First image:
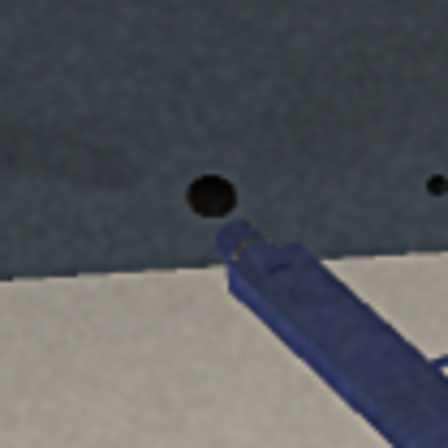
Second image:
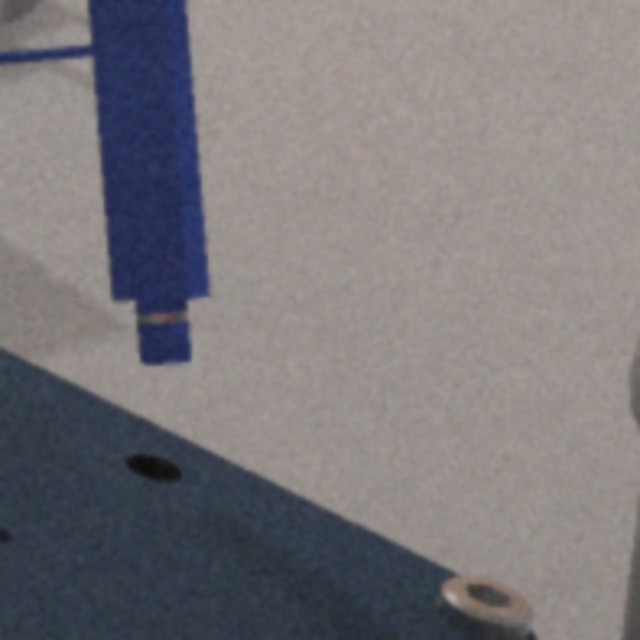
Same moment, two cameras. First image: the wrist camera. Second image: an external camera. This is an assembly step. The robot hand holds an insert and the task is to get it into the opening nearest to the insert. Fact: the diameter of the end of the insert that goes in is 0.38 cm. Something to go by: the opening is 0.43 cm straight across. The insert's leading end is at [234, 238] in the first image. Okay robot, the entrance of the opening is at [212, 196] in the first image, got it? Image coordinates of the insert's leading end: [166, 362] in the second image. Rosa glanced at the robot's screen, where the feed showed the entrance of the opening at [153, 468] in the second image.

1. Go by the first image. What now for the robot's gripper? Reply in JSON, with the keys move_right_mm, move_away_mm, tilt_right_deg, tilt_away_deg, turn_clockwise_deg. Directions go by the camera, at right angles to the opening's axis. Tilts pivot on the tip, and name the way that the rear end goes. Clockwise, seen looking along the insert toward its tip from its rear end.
{"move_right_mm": -1.0, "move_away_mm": 0.2, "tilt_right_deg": -23, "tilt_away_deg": -7, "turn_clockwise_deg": 0}
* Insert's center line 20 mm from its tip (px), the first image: [367, 362]
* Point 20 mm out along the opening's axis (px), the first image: [238, 315]
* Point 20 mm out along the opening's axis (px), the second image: [218, 216]
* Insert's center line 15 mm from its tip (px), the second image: [149, 155]
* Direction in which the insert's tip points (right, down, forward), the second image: [0.08, 1.00, -0.01]
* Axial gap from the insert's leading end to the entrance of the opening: 8.2 mm
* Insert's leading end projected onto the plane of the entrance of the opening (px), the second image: [140, 463]
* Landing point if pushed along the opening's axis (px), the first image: [223, 193]
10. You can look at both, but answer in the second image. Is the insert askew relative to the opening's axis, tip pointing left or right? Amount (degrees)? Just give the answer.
18.9° right
